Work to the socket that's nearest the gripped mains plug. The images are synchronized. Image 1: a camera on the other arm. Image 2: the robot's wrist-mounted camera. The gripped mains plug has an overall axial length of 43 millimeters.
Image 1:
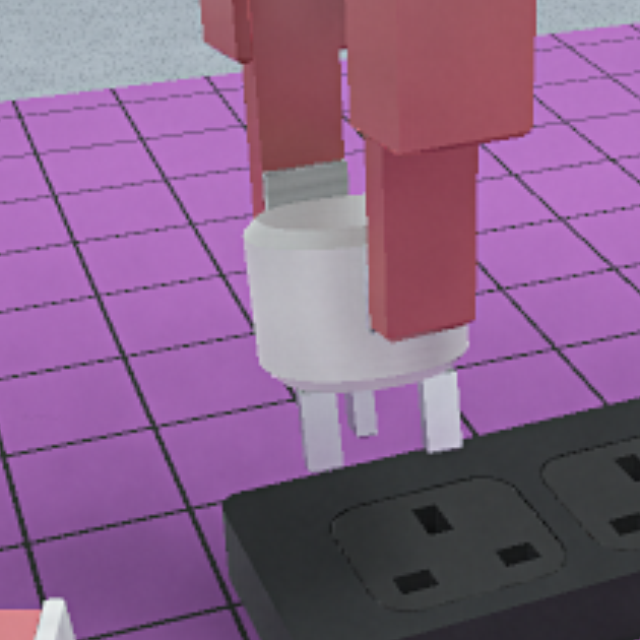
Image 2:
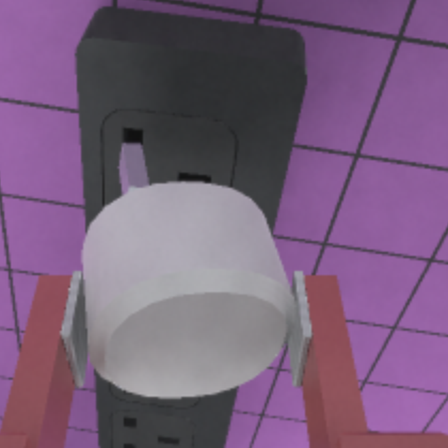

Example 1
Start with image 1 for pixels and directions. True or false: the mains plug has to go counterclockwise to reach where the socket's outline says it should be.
True.
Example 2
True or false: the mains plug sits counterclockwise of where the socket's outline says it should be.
False.
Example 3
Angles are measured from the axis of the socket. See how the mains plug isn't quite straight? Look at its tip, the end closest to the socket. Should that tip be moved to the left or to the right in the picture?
Left
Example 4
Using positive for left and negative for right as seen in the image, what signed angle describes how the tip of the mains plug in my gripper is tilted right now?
-5°
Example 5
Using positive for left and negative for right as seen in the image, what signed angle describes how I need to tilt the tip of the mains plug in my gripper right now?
5°
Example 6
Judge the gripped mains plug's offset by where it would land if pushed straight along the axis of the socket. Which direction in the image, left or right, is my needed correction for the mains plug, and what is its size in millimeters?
Right, 14.6 mm
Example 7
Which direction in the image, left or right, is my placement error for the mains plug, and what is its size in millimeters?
Left, 14.6 mm
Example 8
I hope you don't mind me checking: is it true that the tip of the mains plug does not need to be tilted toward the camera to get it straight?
Yes
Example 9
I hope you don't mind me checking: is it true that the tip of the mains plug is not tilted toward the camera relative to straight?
No
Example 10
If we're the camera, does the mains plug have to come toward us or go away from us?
away from us
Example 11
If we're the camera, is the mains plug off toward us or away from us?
toward us
